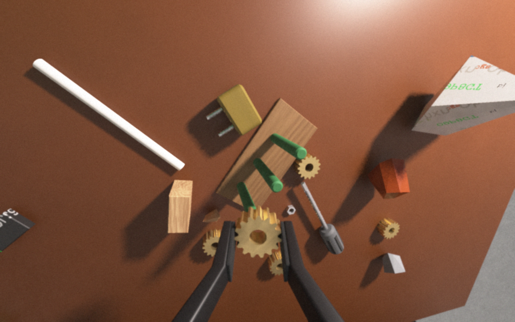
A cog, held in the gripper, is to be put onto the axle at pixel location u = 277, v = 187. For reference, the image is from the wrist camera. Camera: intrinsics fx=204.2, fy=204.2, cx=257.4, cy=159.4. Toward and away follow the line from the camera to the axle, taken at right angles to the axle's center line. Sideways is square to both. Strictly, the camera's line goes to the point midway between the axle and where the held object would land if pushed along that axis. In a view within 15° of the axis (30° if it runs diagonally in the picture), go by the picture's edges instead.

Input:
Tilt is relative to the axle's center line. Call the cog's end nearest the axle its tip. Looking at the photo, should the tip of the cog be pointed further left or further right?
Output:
It should be pointed further left.
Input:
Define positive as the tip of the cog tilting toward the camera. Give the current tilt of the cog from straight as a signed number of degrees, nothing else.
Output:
-10
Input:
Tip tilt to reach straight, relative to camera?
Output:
10° toward the camera.
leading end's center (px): (258, 225)
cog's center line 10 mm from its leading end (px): (258, 234)
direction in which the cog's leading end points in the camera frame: [0.00, -0.24, 0.97]
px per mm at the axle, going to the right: 1.3
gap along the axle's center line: 27.7 mm
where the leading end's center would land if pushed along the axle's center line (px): (249, 204)
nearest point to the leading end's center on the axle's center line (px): (291, 205)
